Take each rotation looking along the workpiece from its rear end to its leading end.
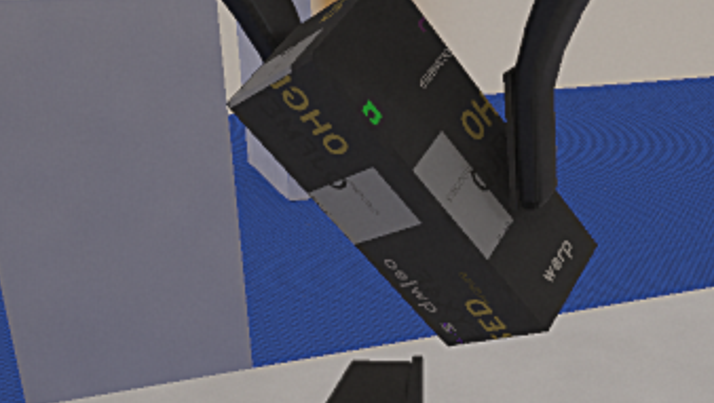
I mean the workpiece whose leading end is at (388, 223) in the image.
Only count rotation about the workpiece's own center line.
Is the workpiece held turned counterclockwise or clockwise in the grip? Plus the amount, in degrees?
Clockwise, 27°
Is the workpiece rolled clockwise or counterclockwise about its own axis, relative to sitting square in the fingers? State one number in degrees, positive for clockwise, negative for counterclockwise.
27
